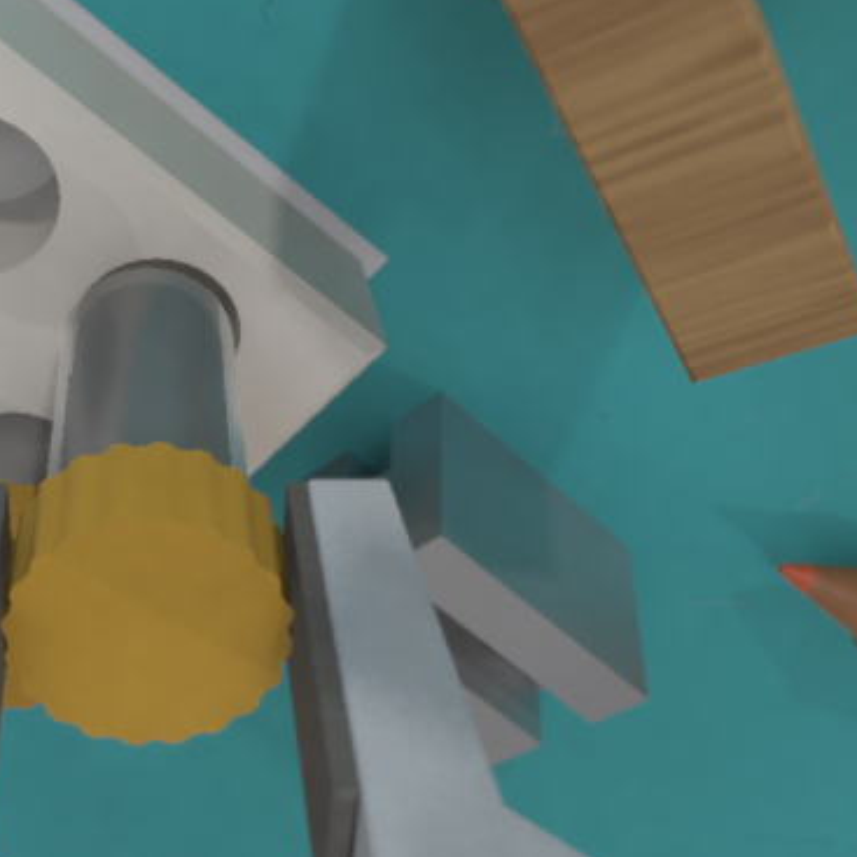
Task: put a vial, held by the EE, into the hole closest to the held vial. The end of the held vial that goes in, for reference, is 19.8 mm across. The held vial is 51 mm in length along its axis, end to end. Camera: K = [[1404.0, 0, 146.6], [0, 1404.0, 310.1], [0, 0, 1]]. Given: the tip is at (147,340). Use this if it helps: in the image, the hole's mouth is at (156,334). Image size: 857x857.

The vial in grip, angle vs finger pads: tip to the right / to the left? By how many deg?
0°
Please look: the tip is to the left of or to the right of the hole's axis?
Left
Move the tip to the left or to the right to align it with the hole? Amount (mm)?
1.1 mm right
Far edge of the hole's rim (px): (156,406)
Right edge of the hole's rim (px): (240,333)
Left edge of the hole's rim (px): (72,334)
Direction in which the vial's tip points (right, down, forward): [0.00, -0.47, 0.88]
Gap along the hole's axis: 7.4 mm
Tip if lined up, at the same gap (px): (156,364)
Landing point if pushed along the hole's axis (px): (147,310)
